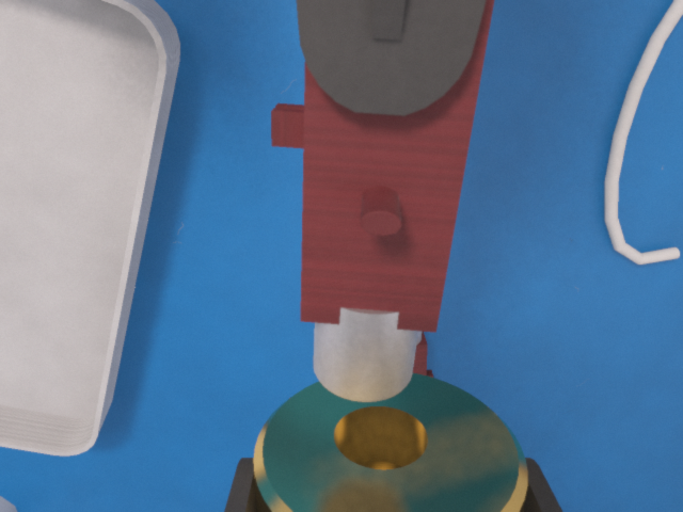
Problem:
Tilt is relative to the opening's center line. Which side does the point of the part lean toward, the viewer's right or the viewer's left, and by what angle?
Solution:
The viewer's left, 4°
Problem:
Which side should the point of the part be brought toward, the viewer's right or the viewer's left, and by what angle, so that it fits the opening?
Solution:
The viewer's right, 4°
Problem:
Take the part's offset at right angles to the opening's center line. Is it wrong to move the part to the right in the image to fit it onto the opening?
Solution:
No
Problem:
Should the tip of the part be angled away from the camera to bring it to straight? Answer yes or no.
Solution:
no
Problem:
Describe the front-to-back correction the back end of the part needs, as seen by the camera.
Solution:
Leaning away from the camera
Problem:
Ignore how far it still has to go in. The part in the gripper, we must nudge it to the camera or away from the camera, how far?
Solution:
Away from the camera, 2.5 mm.
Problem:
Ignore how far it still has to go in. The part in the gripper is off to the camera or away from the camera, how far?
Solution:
To the camera, 2.5 mm.
